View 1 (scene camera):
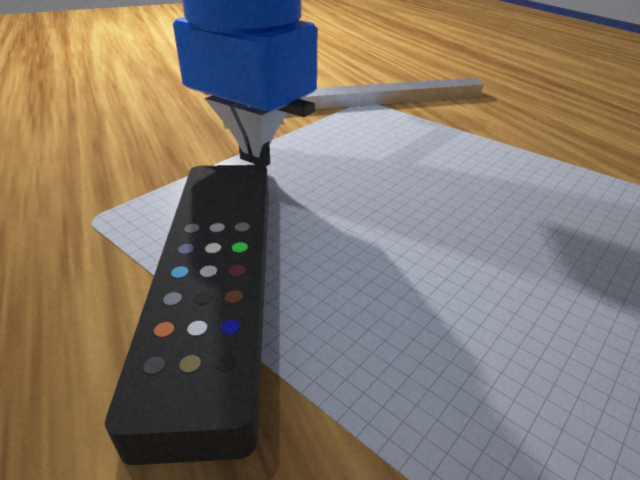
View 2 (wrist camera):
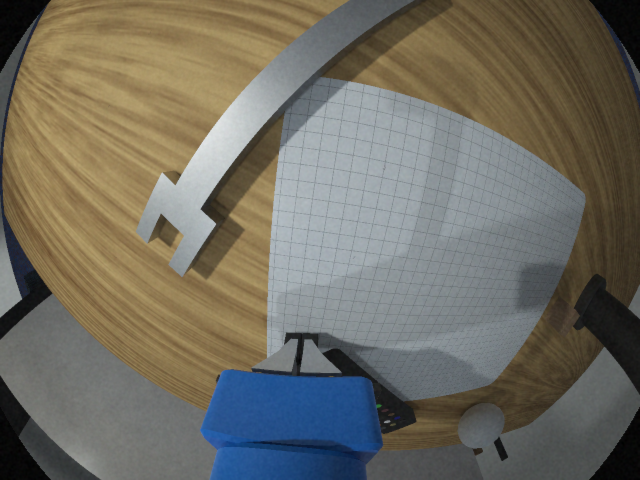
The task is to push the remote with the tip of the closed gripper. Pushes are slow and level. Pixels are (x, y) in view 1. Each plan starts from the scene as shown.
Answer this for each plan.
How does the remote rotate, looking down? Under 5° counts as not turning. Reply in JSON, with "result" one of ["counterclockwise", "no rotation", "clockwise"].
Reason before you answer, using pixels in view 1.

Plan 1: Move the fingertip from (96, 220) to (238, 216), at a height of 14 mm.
Center of mass: (214, 269)
Looking along the push, its line passes 35 mm left of the center of mass.
Pushing on the left turns it clockwise.
Answer: {"result": "clockwise"}

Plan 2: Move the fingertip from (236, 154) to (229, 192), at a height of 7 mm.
Center of mass: (214, 269)
The line of the push goes through the center of mass.
That leaves almost no lever to turn it.
Answer: {"result": "no rotation"}
